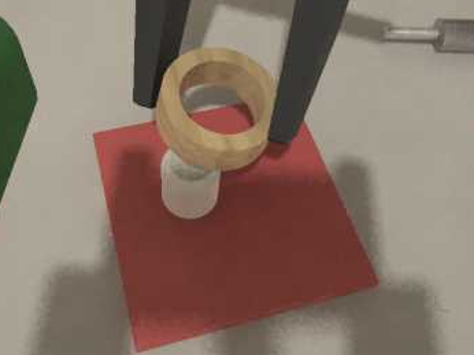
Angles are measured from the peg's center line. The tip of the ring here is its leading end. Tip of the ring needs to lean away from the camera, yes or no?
No
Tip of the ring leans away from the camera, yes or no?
Yes
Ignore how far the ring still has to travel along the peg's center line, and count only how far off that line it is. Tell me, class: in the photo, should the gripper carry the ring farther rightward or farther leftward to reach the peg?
It should carry it farther leftward.
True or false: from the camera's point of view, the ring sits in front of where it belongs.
False
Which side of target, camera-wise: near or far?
Far.
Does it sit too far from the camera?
Yes.
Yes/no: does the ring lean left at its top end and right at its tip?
no
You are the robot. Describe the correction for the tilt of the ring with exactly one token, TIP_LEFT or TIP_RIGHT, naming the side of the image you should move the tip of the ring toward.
TIP_RIGHT
